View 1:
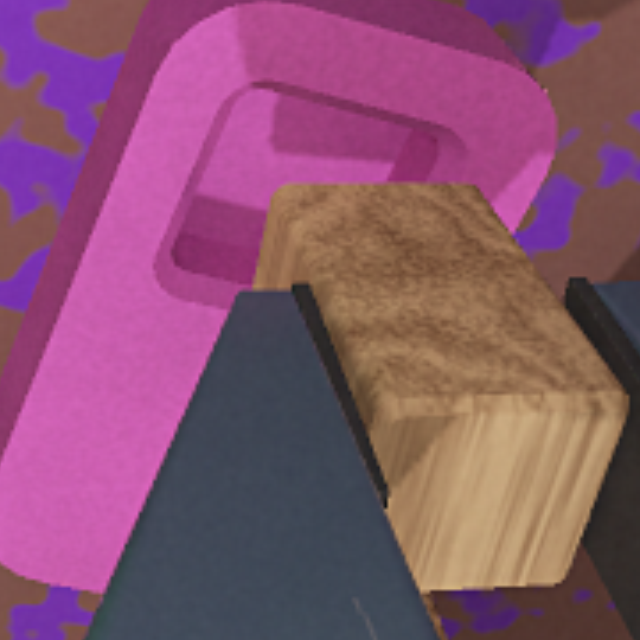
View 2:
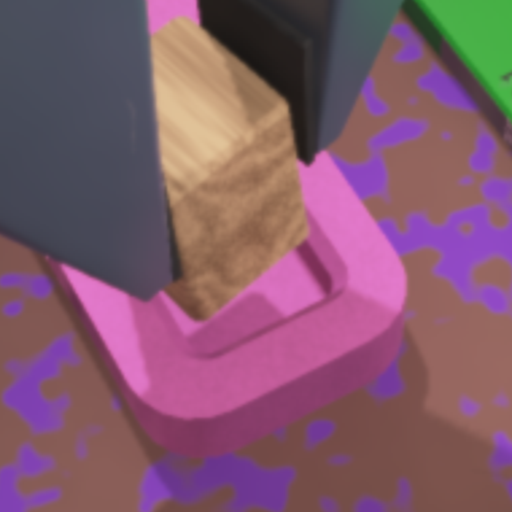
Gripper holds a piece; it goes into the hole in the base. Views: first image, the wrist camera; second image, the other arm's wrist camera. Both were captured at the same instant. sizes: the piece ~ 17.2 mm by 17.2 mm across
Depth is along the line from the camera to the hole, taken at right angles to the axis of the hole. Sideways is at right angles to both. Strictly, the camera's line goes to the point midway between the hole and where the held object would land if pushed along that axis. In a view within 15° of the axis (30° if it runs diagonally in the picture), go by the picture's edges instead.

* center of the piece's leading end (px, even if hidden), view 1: (355, 266)
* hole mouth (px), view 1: (308, 214)
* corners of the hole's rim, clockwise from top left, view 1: (247, 94), (455, 149), (364, 324), (166, 278)
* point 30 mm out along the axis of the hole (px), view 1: (417, 477)
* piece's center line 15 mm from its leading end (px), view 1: (425, 397)
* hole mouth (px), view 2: (231, 257)
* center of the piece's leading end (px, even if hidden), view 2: (208, 236)
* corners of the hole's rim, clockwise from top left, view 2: (126, 232), (264, 167), (340, 282), (197, 352)
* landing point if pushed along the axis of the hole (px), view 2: (213, 265)
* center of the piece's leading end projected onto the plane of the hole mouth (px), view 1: (335, 221)
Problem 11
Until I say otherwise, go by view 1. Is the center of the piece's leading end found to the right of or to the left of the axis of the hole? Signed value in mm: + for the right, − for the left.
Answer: +1.8
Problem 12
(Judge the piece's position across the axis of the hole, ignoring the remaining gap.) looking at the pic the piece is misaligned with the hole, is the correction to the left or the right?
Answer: to the left
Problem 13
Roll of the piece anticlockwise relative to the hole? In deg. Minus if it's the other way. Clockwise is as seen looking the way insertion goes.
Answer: +13.0
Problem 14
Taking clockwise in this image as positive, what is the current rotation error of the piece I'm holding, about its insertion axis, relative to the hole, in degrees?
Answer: -13.0°
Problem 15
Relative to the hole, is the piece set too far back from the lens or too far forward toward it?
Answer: Too far back from the lens, 1.7 mm.
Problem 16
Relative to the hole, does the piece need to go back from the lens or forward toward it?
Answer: Forward toward the lens, 1.7 mm.
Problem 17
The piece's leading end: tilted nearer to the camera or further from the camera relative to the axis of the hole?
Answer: nearer
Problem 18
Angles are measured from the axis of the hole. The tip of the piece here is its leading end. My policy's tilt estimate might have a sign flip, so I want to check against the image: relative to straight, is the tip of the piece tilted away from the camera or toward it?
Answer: The tip is tilted toward the camera.
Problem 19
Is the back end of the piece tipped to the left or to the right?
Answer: right
